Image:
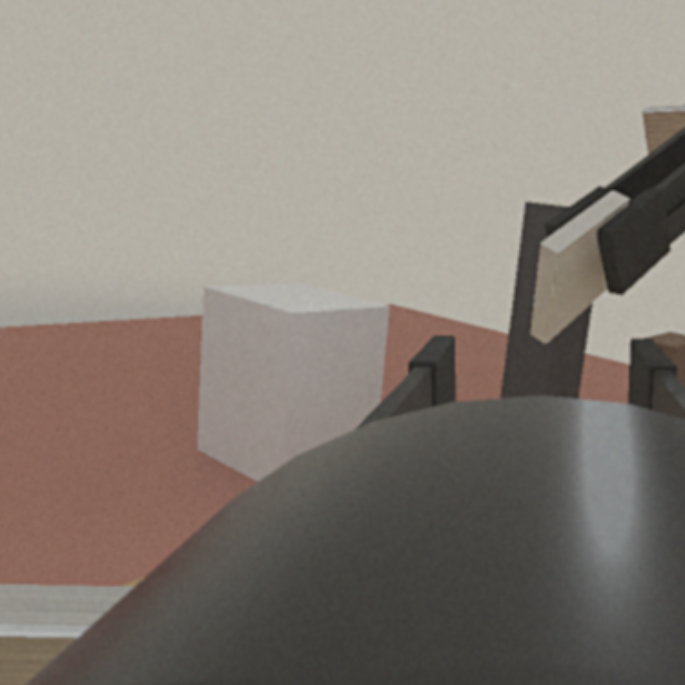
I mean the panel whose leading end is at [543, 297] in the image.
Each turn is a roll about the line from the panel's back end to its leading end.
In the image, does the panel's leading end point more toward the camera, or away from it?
toward
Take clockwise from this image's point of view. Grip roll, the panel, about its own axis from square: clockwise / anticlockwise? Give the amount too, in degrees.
23 degrees clockwise
